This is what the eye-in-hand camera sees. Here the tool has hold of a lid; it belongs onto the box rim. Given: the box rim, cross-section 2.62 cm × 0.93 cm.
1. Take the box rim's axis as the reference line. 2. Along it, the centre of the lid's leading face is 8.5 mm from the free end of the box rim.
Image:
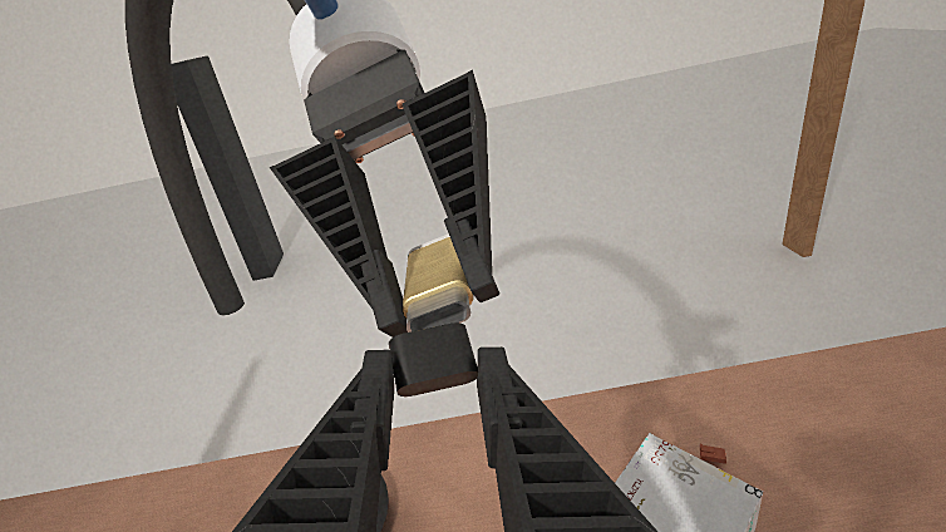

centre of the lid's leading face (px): (427, 335)
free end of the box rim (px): (438, 319)
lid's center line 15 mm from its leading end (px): (436, 374)
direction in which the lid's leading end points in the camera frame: [-0.21, -0.78, 0.59]
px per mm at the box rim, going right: 2.6
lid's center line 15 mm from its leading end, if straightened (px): (427, 359)
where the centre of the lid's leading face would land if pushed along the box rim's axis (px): (427, 323)
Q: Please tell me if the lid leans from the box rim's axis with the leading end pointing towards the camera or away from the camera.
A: towards
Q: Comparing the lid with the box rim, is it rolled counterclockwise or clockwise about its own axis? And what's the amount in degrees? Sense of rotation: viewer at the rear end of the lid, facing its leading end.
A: clockwise, 18 degrees
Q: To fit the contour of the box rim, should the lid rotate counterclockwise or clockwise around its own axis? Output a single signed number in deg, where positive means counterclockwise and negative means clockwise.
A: 18
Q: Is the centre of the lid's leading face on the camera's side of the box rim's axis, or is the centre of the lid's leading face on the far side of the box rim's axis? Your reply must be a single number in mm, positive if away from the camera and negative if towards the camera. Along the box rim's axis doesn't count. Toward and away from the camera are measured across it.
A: 1.5
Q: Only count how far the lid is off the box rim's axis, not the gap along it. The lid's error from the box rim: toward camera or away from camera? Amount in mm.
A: Away from camera, 1.5 mm.
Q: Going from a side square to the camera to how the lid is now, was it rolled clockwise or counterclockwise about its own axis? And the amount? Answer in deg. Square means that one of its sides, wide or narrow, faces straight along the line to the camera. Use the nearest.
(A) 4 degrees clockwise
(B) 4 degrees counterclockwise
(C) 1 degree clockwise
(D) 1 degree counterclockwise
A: A
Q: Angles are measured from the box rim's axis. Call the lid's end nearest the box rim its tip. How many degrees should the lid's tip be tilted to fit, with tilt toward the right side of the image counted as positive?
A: 12°
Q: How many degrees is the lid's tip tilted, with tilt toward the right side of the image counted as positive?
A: -12°
